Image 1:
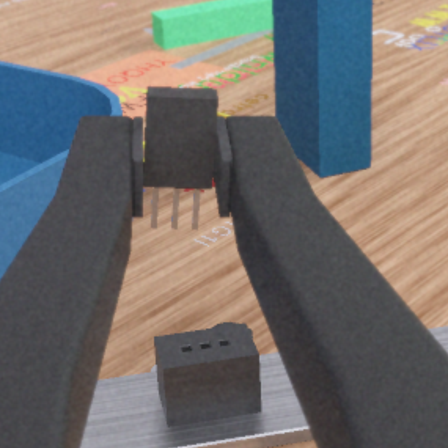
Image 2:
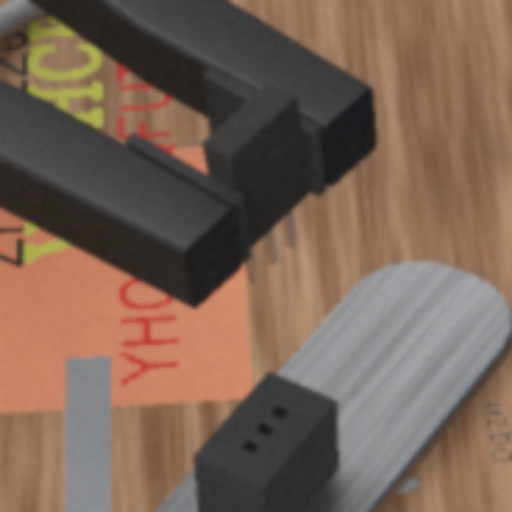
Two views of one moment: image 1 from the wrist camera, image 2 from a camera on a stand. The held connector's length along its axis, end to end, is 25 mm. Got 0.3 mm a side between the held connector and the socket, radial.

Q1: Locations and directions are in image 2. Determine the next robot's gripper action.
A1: Swing the held connector's upper end 4.4° to the right and 5.4° away from the viewer, pivoting on its tip. Turn it 8.5° anticlockwise, as seen from its upper end. Shift the held connector 1.9 mm to the left and 3.7 mm toward the viewer. Then push it straight in.
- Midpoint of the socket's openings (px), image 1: (205, 345)
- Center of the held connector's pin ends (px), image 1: (174, 227)
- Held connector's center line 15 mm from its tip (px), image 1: (179, 147)
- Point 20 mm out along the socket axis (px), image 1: (199, 249)
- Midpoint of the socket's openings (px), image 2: (265, 428)
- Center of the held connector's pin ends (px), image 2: (273, 262)
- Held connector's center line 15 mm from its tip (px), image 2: (259, 177)
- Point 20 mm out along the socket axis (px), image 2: (259, 315)
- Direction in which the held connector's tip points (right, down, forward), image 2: [0.13, 0.59, 0.79]
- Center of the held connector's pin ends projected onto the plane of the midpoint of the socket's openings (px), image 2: (279, 406)
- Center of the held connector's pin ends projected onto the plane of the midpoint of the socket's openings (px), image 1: (183, 350)
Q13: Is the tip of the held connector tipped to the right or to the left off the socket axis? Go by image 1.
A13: Left
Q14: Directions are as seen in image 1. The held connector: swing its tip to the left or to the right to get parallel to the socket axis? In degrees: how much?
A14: 7.0° right
